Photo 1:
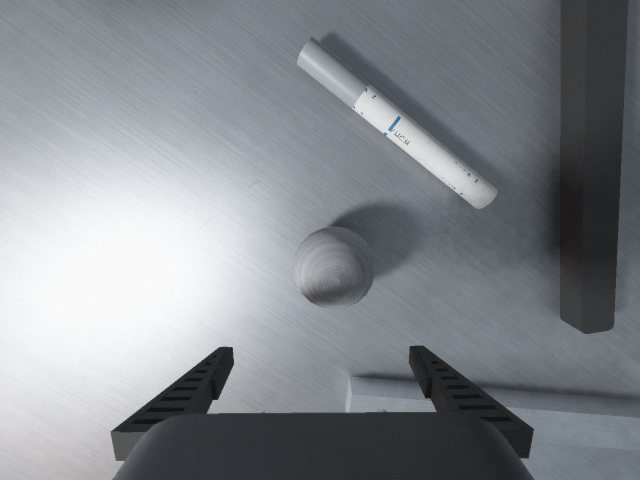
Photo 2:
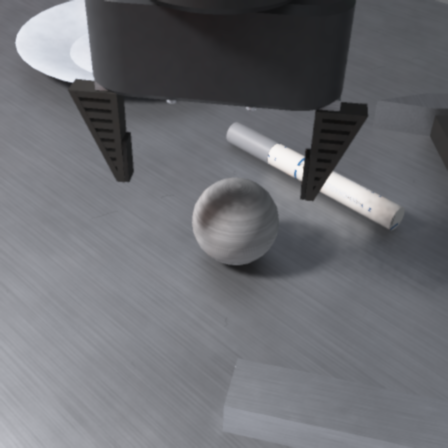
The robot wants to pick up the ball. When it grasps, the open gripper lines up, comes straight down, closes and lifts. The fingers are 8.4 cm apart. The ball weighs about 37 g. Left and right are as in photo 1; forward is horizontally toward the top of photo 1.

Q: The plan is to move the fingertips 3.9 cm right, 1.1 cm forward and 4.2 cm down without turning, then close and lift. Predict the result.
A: A finger hits the ball on the way in.

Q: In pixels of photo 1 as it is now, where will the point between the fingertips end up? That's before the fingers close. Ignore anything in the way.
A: [384, 298]

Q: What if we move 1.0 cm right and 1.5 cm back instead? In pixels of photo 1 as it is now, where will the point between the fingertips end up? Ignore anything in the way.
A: [340, 382]

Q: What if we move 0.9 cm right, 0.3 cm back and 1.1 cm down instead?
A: [337, 346]

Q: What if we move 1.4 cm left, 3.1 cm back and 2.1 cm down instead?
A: [297, 380]

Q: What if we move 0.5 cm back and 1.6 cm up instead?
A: [321, 387]

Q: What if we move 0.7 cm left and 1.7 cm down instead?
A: [308, 335]

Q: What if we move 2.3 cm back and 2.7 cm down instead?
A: [321, 363]

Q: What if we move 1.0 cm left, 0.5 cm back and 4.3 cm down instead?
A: [304, 321]

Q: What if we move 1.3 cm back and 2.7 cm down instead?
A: [321, 348]
